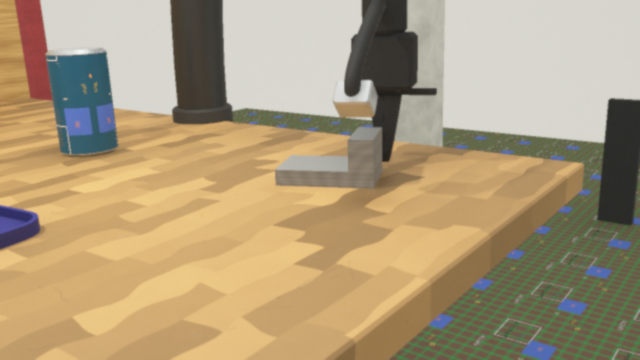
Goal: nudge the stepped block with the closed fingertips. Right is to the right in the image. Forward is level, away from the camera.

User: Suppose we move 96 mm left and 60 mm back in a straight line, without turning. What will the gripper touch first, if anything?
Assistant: The stepped block
